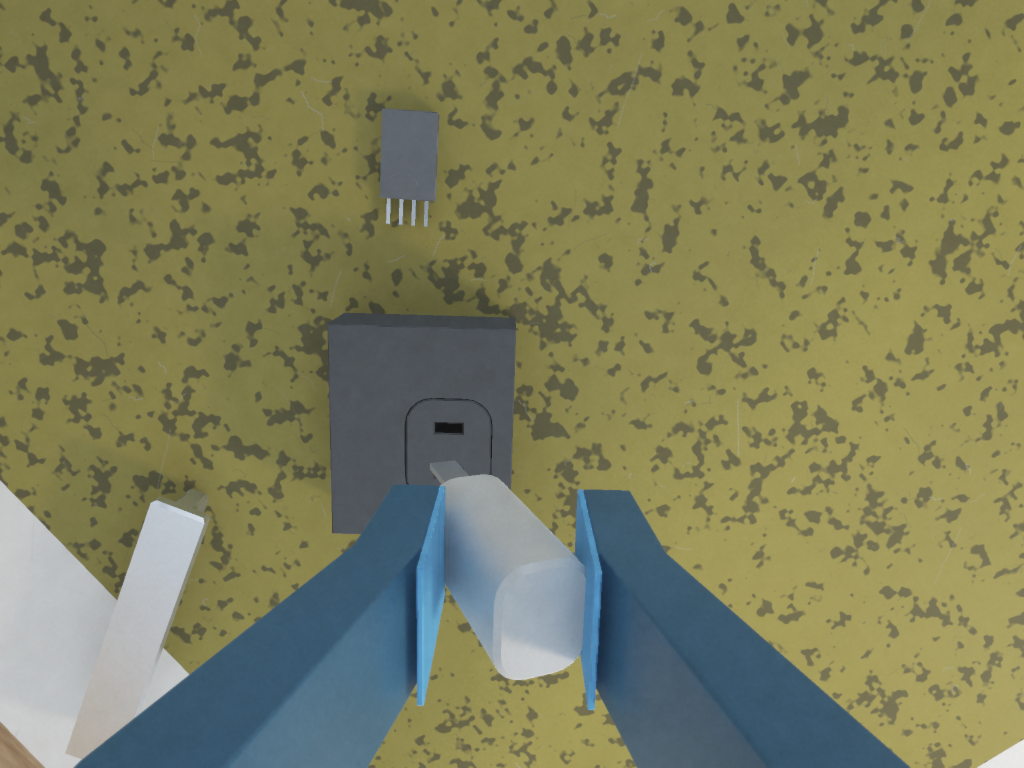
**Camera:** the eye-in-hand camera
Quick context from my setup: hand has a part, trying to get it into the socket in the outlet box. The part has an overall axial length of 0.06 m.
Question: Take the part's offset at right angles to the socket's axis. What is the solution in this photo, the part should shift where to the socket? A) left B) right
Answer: A
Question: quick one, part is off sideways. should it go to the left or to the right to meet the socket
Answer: to the left
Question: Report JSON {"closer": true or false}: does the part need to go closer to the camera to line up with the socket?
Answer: {"closer": true}
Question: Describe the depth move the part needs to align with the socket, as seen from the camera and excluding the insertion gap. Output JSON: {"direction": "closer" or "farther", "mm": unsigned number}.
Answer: {"direction": "closer", "mm": 1.2}
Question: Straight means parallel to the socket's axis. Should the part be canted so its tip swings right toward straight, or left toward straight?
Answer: Right
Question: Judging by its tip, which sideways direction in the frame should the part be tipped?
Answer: Right
